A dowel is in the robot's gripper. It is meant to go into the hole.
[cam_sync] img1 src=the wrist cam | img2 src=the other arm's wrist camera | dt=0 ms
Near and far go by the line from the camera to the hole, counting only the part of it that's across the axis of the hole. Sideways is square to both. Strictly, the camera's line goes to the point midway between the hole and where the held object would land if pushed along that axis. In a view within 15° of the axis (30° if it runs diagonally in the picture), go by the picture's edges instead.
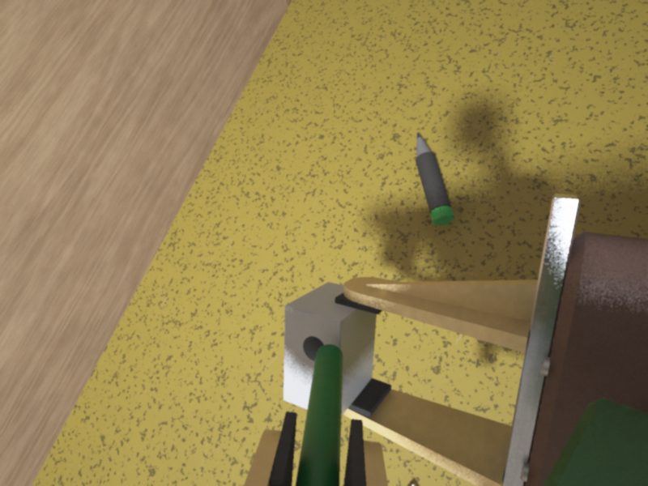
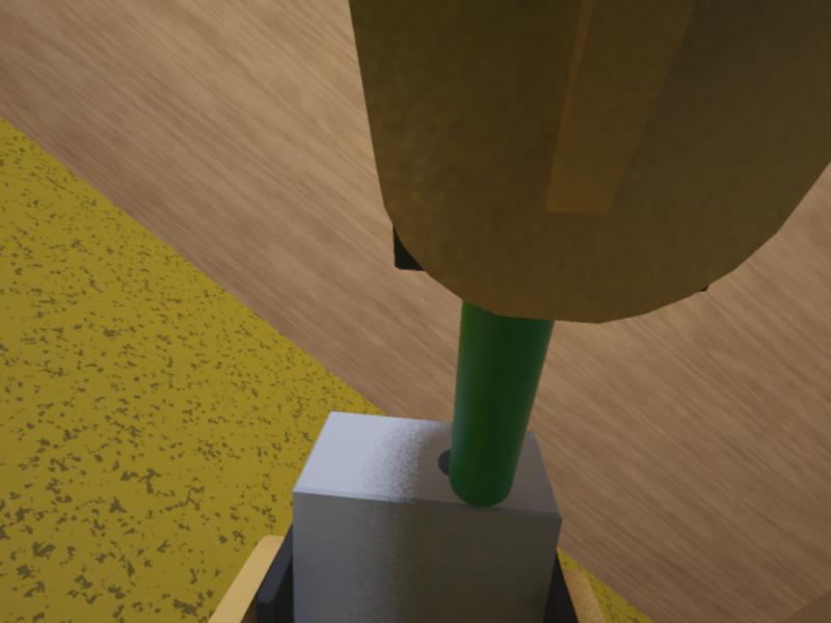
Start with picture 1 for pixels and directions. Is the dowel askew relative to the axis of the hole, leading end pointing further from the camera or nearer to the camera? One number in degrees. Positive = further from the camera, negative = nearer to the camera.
16
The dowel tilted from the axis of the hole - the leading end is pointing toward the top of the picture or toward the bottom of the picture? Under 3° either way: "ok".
Up
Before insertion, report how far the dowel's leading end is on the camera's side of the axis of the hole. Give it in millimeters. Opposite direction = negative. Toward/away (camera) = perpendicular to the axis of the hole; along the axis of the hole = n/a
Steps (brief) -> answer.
Picture 1: leading end at x=329, y=356, hole at x=314, y=349
Picture 2: leading end at x=480, y=476, hole at x=466, y=464
Let g be the gap along the axis, d the offset away from picture 1's camera, and s the offset downward in picture 1
s ≈ 5.0 mm
In picture 1 it looks -2.4 mm out along the axis: 0.64 g + 0.76 d - 0.02 s = -2.4
In picture 2 it looks 2.0 mm across the axis (right is positive): -0.81 d - 0.58 s = 2.0
Solving: g = 3.6 mm, d = -6.0 mm
=> 6.0
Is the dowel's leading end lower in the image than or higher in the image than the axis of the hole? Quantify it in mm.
5.0 mm lower
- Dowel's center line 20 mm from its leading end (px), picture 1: x=325, y=396
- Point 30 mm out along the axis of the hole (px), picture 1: x=257, y=394
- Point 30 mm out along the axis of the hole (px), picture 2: x=488, y=276
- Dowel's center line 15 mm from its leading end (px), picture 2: x=491, y=412
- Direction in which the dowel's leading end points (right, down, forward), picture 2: [0.01, 0.73, 0.68]
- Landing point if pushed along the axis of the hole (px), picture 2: x=477, y=498
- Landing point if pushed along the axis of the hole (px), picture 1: x=334, y=351
